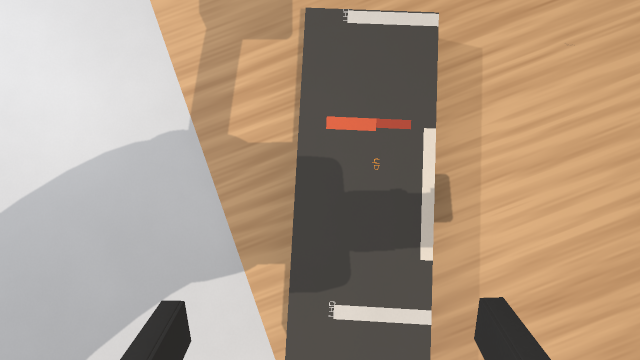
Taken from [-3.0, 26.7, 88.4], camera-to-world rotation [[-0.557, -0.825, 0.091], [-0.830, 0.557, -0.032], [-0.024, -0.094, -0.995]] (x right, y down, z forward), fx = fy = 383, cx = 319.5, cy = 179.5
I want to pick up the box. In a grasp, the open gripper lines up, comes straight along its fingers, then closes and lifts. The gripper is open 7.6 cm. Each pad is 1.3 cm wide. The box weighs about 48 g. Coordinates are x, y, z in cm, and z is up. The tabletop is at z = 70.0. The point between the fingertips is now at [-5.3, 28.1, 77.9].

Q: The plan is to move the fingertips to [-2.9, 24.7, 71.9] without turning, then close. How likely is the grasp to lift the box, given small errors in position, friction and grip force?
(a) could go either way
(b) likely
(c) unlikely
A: b

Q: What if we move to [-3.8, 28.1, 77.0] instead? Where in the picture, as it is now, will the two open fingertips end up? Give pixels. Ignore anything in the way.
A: [173, 267] and [432, 264]
